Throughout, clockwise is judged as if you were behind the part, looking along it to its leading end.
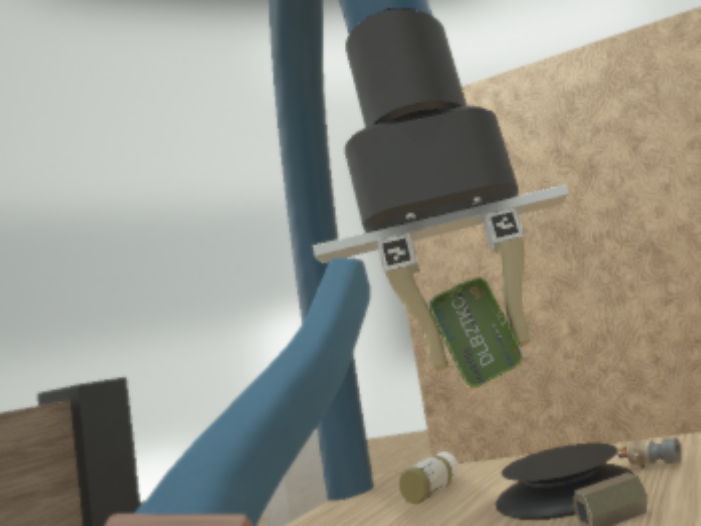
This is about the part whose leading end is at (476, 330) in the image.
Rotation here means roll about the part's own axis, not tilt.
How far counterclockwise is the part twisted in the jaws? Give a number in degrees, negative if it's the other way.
-10.6
